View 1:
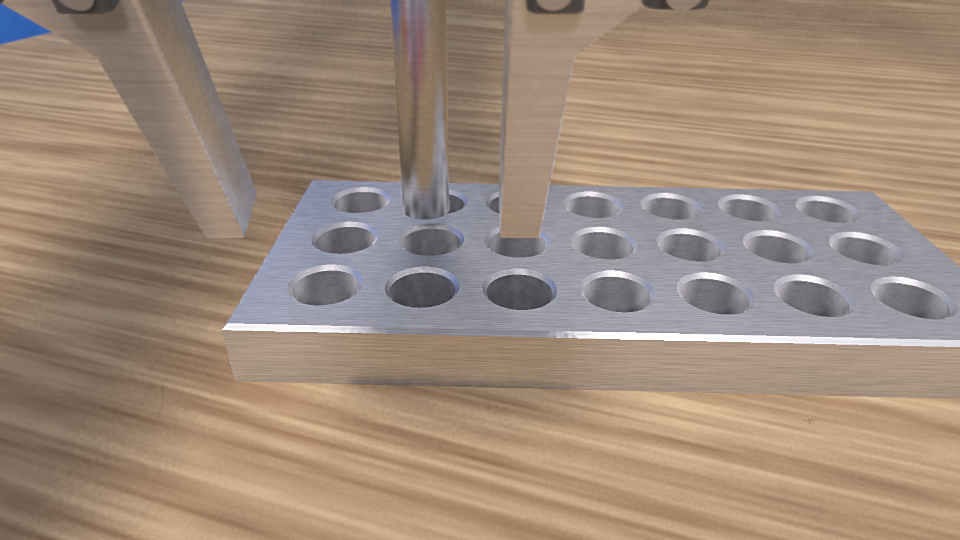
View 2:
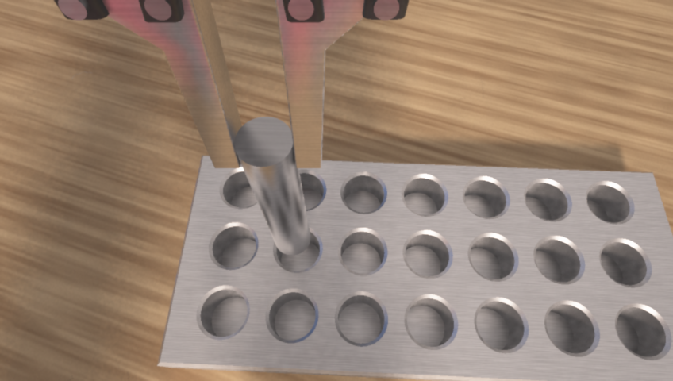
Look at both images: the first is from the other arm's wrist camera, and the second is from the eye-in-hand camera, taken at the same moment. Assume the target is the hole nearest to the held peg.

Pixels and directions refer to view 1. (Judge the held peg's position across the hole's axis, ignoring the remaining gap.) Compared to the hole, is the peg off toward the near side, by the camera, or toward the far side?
Toward the far side, 1.4 mm.
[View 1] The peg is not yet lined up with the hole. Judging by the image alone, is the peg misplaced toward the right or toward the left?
Toward the left
